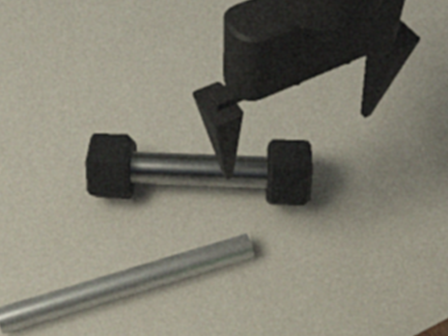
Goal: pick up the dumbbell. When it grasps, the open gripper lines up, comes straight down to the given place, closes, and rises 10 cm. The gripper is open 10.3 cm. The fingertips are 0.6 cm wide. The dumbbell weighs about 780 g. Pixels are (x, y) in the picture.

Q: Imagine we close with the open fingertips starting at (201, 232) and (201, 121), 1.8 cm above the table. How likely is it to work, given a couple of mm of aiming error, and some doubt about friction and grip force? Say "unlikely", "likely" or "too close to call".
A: likely
